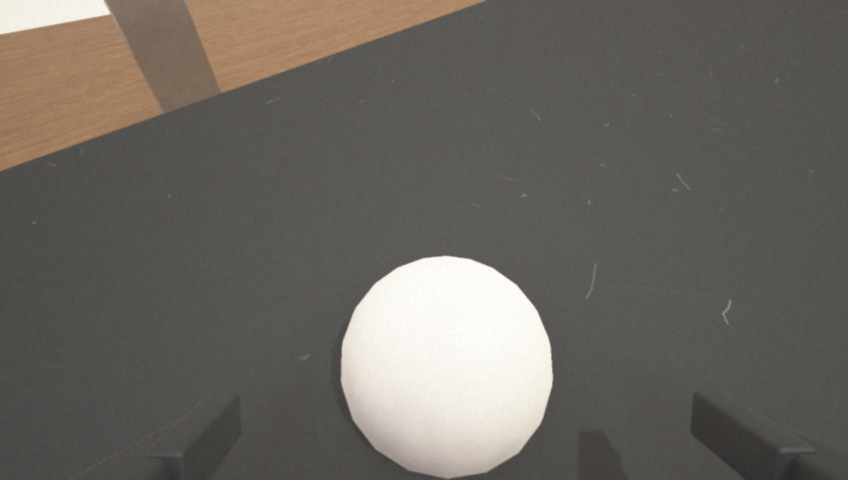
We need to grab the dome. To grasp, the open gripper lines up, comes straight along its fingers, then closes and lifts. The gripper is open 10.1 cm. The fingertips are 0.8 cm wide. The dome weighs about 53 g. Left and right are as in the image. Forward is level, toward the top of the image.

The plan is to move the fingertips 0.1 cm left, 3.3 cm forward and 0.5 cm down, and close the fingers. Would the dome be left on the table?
Yes.
